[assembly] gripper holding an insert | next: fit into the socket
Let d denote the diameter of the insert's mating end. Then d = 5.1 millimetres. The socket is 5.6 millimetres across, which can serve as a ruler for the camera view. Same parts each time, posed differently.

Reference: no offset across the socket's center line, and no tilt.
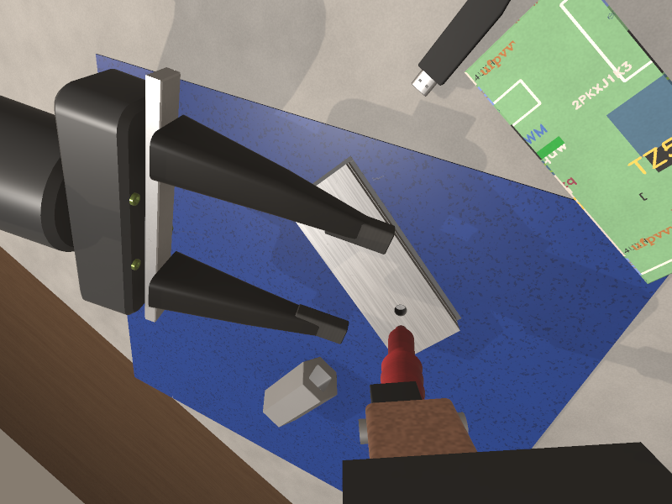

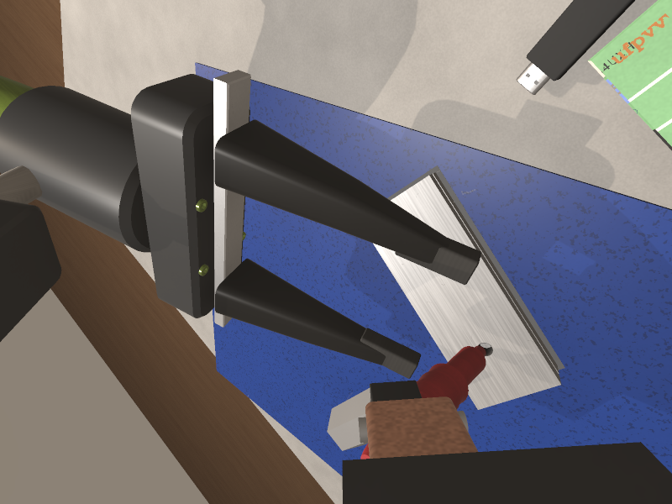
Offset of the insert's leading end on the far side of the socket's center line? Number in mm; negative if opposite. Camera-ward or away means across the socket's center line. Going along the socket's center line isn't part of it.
-0.6
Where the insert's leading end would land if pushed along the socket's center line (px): [480, 347]

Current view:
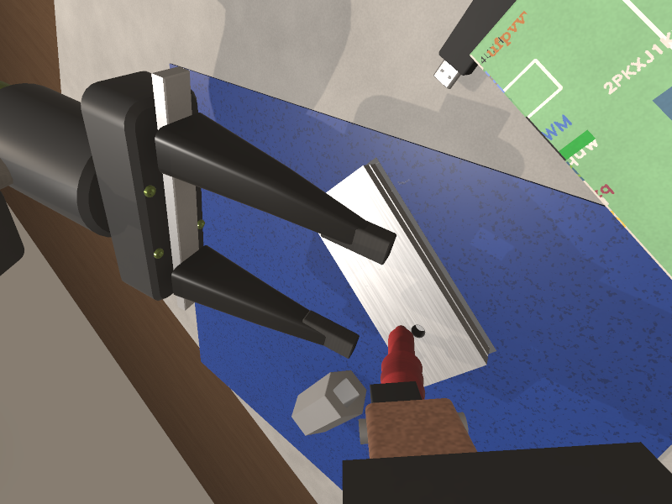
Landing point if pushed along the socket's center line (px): [401, 329]
